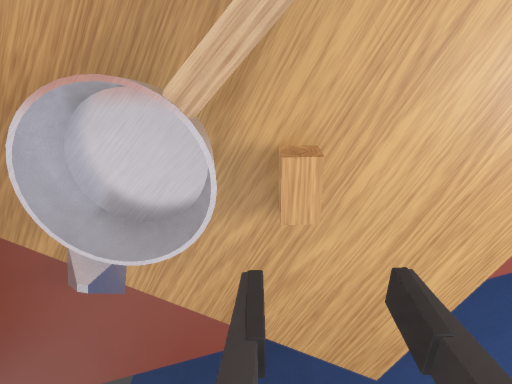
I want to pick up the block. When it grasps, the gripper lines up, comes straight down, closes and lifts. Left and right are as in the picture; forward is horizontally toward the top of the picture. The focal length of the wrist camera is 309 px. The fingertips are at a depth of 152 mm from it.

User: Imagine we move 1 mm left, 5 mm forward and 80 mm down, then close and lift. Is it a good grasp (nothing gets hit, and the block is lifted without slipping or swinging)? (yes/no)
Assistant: yes

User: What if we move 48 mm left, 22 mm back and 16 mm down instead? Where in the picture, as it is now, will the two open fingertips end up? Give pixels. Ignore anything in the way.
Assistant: [177, 297] and [284, 295]

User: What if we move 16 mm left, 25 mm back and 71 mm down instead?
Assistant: [238, 245] and [322, 243]

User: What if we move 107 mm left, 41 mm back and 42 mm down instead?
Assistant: [101, 290] and [192, 289]

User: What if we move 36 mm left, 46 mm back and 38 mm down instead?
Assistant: [207, 301] and [299, 299]

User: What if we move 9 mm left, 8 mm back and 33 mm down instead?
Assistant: [246, 259] and [348, 257]

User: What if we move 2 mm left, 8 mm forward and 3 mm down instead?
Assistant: [258, 270] and [383, 268]

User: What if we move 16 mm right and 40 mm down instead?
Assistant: [287, 240] and [388, 238]
